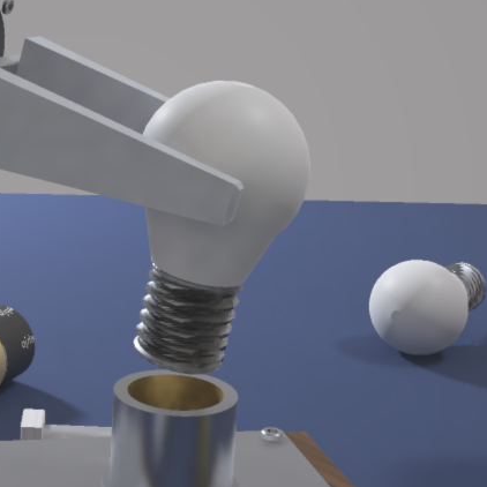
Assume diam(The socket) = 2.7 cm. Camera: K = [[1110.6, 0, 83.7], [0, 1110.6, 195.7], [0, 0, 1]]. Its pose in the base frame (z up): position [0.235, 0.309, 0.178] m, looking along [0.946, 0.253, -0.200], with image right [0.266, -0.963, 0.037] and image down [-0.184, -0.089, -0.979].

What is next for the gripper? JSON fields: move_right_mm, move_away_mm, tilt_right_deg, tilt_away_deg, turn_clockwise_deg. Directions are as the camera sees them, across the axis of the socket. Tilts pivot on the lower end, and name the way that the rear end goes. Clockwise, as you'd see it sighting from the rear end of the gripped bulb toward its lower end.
{"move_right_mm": 0.2, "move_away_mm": -0.4, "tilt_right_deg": -10, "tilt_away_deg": 3, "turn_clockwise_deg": 0}

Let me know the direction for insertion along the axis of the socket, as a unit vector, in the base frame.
[0.00, 0.00, -1.00]

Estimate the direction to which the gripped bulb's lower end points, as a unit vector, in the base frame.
[0.02, 0.17, -0.99]

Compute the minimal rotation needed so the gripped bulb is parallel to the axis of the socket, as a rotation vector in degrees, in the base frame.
[-10, 1, 0]

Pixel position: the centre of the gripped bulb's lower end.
(177, 355)

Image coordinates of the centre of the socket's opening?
(175, 391)

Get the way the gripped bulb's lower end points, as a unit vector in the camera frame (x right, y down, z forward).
[-0.20, 0.95, 0.26]

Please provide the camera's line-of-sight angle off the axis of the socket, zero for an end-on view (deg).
69°

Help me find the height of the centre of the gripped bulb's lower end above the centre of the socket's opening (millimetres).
10.5 mm

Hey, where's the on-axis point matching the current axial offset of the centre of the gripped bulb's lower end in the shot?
(177, 356)

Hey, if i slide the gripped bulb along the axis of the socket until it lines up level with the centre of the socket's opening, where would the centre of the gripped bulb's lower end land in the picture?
(175, 391)

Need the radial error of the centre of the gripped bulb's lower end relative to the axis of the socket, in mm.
0.5 mm
